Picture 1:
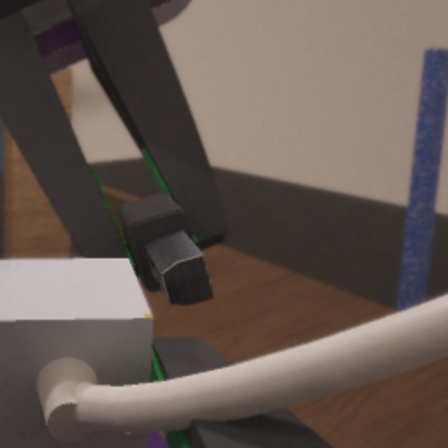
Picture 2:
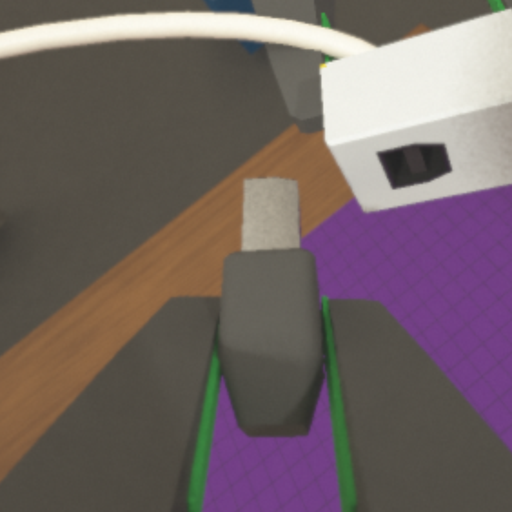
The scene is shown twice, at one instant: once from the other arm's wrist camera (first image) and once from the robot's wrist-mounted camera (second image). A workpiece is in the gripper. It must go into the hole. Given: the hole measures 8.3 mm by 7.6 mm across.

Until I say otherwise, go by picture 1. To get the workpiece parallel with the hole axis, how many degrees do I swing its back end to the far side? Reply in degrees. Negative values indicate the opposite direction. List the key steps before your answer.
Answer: Tip at (187, 283)
20 mm back along its center line: (155, 236)
If it were straight, that would be at (155, 231)
The difference has a component of 4.8 px to the far side
At about 4.59 px/mm, that's 4.8 / 4.59 = 1.0 mm
Its back end leans asin(1.0 / 20) = 3° that way, so its tip points to the near side
=> -3

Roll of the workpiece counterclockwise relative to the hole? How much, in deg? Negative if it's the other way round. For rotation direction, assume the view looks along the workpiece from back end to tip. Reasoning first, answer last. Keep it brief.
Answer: Across its tip, its midline runs from (165, 289) to (209, 276)
Matched to the hole, that would run from (164, 283) to (210, 282)
So it's rolled about 17° clockwise
=> -17

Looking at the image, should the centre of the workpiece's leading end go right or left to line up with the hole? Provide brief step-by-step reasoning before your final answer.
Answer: Tip at (187, 283), hole at (59, 310)
Gap along the axis ≈ 1.5 mm
Pushed straight in, it lands at (190, 288)
Its miss has a component of 130.6 px right
Scale that way ≈ 6.39 px/mm
Offset = 130.6 / 6.39 = 20.4 mm
=> Left

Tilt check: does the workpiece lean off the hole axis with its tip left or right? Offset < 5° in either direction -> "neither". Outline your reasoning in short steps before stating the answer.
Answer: Tip at (187, 283)
20 mm back along its center line: (155, 236)
If it were straight, that would be at (155, 231)
The difference has a component of 2.0 px left
At about 5.02 px/mm, that's 2.0 / 5.02 = 0.4 mm
Its back end leans asin(0.4 / 20) = 1° that way, so its tip points right
=> neither
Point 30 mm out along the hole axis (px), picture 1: (52, 231)
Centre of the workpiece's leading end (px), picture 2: (273, 191)
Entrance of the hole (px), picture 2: (416, 164)
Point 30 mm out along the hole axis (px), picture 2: (471, 411)
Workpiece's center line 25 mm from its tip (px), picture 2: (274, 384)
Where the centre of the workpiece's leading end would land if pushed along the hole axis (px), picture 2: (273, 182)
